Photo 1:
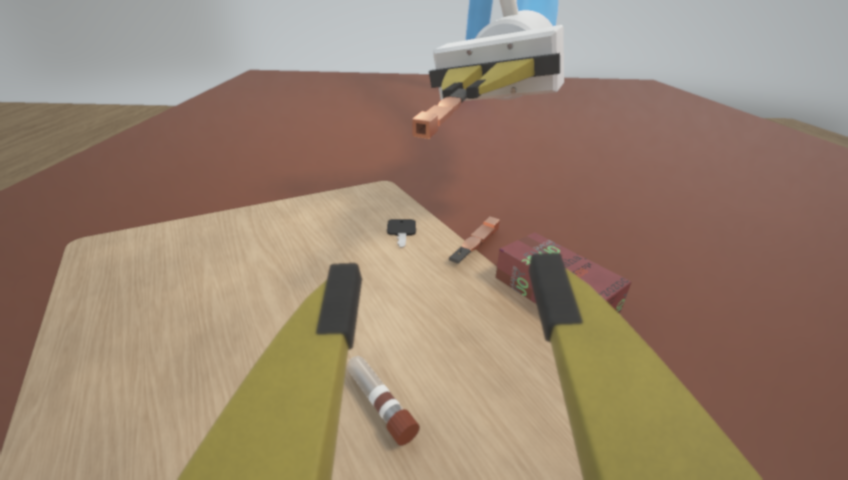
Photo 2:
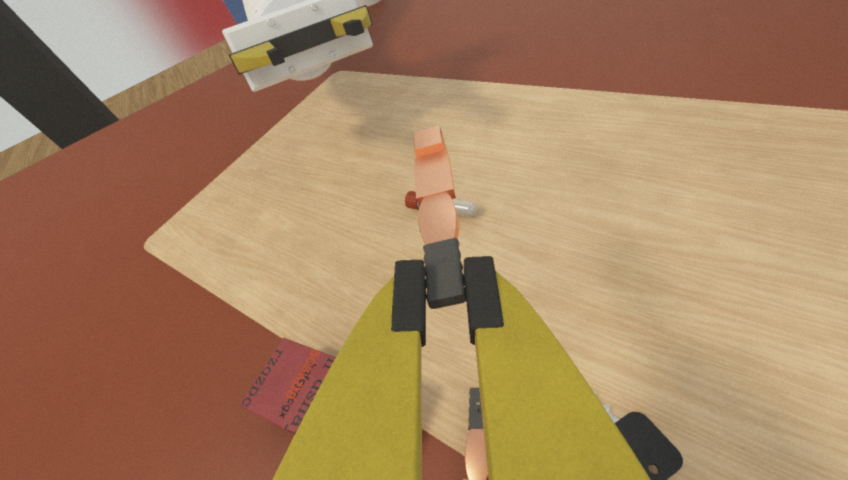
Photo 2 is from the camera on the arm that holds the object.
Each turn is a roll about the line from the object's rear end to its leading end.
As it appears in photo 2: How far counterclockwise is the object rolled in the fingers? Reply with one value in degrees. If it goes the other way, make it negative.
12
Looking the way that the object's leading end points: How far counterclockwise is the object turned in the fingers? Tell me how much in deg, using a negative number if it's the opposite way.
12
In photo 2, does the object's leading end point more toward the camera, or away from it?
Away
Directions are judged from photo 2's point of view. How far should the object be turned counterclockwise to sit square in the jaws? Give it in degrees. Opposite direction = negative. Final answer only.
-12
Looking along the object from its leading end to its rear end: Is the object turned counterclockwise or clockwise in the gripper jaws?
Clockwise
